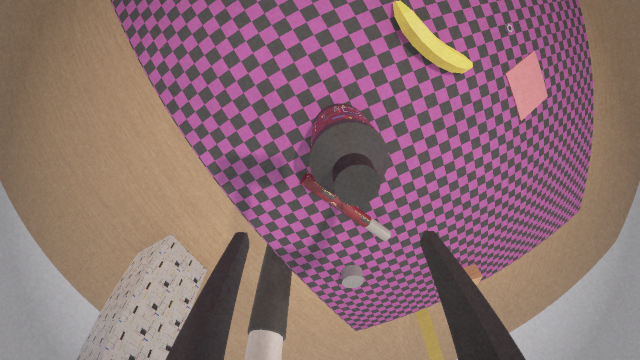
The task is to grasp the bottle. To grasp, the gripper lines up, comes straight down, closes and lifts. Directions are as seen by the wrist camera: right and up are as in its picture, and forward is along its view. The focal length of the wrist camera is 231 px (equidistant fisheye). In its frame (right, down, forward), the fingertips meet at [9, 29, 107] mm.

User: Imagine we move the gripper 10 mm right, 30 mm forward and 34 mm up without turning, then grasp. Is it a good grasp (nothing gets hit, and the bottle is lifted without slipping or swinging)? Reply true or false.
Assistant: true

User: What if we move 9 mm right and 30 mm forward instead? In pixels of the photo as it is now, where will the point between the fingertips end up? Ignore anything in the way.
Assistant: [348, 227]

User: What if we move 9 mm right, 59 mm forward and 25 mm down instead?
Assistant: [343, 251]
